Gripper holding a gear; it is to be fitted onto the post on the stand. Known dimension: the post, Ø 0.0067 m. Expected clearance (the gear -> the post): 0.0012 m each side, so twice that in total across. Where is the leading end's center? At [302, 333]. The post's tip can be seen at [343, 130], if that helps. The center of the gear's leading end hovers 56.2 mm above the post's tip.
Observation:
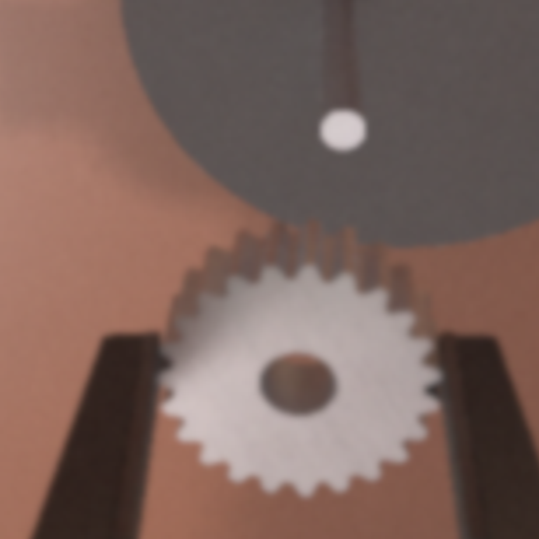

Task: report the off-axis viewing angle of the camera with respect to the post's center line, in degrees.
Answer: 28°
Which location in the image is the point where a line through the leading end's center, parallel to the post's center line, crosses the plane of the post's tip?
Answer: [301, 116]
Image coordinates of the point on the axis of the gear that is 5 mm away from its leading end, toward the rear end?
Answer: [300, 359]
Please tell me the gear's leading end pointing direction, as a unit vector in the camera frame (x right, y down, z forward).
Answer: [0.05, -0.41, 0.91]
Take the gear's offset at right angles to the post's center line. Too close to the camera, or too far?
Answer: Too close.
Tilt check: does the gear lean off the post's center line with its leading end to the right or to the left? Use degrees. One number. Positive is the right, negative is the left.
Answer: 3
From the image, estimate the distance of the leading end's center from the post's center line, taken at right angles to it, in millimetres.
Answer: 6.9 mm
